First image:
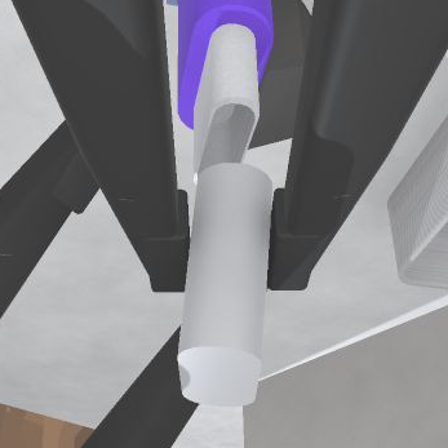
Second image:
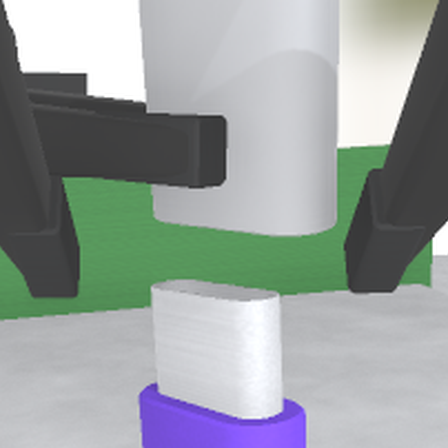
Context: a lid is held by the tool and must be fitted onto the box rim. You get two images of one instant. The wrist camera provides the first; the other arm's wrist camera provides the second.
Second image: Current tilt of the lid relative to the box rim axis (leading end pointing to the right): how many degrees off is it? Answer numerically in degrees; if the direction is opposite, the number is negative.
-0.4
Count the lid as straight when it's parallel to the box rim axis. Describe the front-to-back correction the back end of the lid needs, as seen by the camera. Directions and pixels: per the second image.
Leaning away from the camera
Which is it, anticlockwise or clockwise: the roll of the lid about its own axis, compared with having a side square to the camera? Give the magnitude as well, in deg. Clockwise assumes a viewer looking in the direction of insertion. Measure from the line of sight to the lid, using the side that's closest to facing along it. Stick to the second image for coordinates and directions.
34.3° clockwise
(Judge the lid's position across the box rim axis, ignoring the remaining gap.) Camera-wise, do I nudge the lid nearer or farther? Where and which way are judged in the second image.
farther
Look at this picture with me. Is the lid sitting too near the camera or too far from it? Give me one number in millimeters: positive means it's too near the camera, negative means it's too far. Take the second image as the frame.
+1.7 mm
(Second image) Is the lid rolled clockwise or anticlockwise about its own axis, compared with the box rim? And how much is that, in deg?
11.4° anticlockwise
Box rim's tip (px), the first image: (224, 148)
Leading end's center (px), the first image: (233, 212)
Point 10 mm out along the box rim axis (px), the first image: (225, 191)
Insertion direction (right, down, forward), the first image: [-0.01, -0.90, 0.44]
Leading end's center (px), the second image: (241, 219)
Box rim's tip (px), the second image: (212, 289)
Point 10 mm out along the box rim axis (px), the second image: (209, 225)
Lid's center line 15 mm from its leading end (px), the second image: (238, 117)
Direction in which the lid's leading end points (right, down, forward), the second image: [0.06, 0.92, 0.39]
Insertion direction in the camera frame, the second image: [0.06, 0.96, 0.27]
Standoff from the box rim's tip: 0.0108 m
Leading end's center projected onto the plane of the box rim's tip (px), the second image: (244, 289)
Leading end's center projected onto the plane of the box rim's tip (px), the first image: (231, 167)
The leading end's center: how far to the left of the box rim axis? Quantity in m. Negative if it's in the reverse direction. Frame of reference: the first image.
-0.0013
